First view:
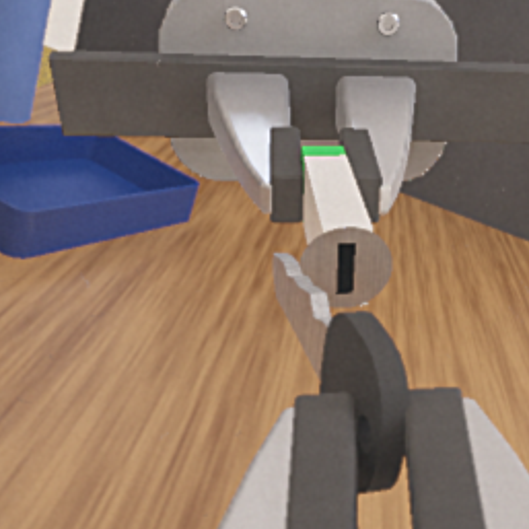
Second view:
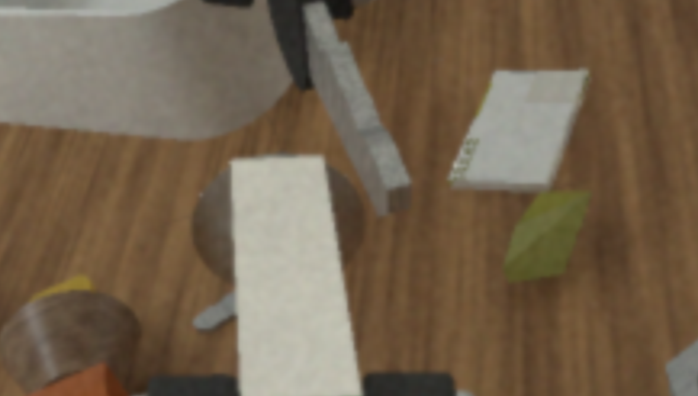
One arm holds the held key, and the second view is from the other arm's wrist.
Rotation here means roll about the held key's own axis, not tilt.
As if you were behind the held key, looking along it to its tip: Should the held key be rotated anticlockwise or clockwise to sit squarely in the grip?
Anticlockwise

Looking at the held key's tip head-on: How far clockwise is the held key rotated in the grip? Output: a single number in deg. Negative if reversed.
-11

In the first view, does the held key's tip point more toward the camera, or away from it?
Away

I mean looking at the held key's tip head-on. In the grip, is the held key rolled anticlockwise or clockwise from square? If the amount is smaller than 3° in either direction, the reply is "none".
Anticlockwise

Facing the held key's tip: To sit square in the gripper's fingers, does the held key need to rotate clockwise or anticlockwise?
Clockwise
